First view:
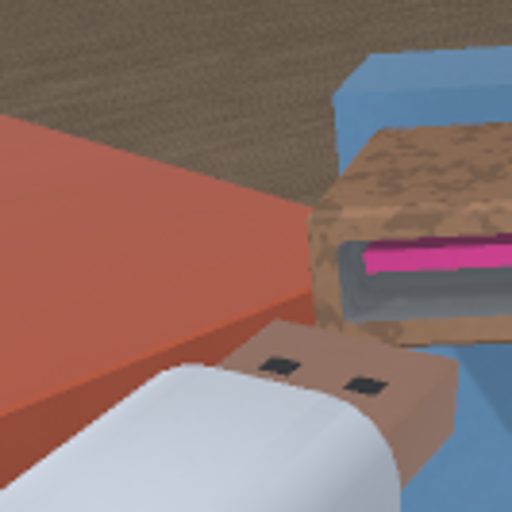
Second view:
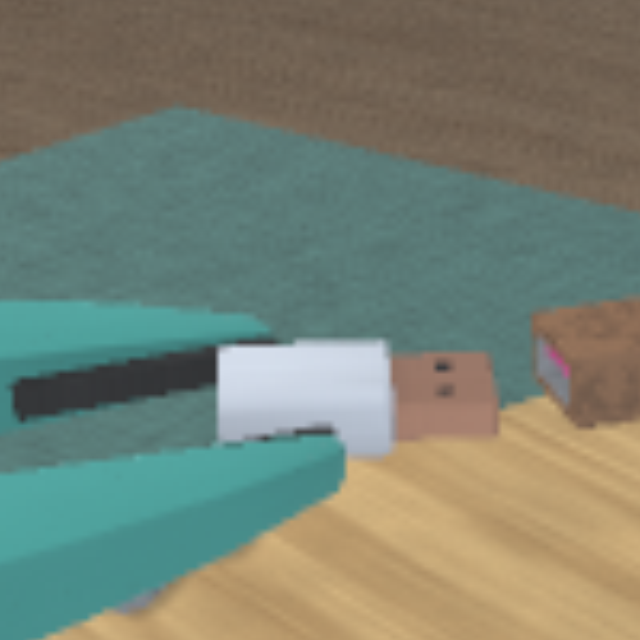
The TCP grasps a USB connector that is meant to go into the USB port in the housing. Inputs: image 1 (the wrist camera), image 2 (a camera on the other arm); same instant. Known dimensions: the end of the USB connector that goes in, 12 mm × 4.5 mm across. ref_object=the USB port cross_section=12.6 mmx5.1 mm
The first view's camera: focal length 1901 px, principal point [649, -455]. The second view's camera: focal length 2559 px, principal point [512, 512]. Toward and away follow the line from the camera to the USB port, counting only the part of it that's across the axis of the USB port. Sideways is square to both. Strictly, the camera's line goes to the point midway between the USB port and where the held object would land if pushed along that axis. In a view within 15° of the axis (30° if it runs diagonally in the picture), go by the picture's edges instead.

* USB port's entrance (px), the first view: [438, 277]
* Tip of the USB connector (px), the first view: [363, 375]
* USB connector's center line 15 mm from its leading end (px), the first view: [236, 491]
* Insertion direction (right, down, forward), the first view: [0.10, 0.00, 0.99]
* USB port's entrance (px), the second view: [553, 370]
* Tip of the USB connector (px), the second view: [493, 393]
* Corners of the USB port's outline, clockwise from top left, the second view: [536, 331], [569, 368], [570, 410], [537, 371]
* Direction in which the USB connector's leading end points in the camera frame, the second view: [0.99, -0.04, 0.09]
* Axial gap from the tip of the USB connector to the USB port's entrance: 6.2 mm
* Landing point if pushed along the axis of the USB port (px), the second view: [545, 385]
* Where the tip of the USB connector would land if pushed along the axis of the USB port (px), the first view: [389, 331]
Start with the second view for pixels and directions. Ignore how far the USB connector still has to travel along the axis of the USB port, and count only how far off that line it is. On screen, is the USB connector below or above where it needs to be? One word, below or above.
below
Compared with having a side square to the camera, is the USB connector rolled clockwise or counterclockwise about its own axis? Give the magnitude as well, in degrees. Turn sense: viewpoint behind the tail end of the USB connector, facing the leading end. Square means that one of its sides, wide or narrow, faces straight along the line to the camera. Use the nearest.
Unclear from this view: somewhere between 53 deg clockwise and 23 deg clockwise. A closer look or another angle would help.
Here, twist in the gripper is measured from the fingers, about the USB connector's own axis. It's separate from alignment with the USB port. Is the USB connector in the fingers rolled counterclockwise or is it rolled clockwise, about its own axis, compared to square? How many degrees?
0 deg
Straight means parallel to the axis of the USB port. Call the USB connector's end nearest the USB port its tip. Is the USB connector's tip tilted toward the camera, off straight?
Yes.
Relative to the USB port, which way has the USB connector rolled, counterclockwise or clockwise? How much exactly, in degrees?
Clockwise, 10 deg
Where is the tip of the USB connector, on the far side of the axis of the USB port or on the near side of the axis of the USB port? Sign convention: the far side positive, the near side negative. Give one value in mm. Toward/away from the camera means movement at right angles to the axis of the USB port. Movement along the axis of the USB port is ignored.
4.4
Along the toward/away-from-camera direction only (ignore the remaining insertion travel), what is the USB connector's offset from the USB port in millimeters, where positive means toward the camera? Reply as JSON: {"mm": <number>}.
{"mm": -4.4}
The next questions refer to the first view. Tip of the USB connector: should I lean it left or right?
Left.
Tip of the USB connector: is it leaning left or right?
Right.
